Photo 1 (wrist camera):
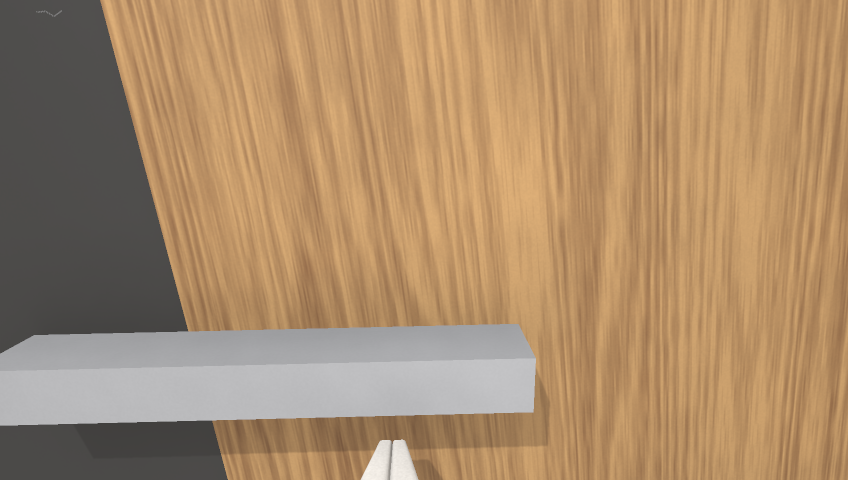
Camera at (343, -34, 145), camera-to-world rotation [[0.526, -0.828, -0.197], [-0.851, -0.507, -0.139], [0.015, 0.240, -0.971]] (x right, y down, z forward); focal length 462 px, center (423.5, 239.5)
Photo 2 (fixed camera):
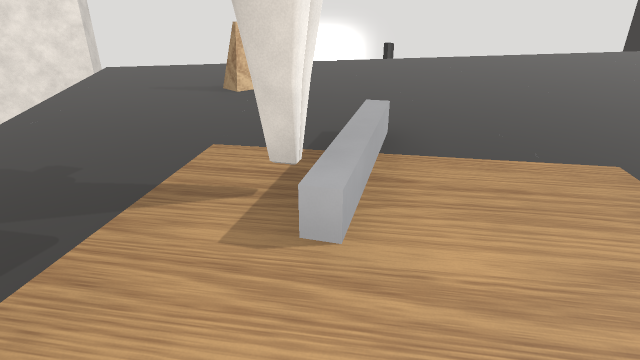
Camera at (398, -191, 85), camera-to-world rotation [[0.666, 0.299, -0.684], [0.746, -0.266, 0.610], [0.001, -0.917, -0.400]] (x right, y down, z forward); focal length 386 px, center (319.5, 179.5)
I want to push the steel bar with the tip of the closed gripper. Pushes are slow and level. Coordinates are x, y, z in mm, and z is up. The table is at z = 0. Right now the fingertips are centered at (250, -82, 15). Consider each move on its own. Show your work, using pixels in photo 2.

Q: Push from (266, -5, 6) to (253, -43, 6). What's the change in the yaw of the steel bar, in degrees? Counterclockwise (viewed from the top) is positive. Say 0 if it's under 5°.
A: Center of mass: (357, 149)
Path: (403, 153) to (344, 162)
Looking along the push, its line passes 2 mm left of the center of mass.
That leaves almost no lever to turn it.
Answer: 0

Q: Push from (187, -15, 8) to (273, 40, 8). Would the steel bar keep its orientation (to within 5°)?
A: Center of mass: (357, 149)
Path: (308, 126) to (454, 138)
Looking along the push, its line passes 51 mm left of the center of mass.
Pushing on the left turns it clockwise.
Answer: No.

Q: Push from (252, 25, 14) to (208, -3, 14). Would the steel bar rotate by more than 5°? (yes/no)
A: Center of mass: (357, 149)
Path: (415, 127) to (338, 121)
Looking along the push, its line passes 50 mm right of the center of mass.
Pushing on the right turns it counterclockwise.
Answer: yes
